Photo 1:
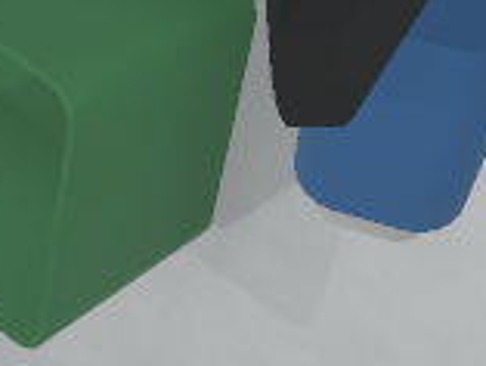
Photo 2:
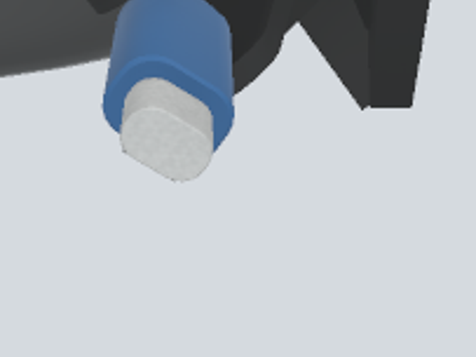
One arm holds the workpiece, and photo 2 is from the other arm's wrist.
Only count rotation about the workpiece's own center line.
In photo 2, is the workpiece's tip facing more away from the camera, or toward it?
toward

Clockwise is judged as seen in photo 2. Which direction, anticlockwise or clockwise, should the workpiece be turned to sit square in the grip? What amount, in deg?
clockwise, 20°

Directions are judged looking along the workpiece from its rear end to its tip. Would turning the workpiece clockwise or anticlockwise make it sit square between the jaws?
anticlockwise

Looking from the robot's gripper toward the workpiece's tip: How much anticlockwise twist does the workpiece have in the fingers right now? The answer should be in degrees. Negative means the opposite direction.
-20
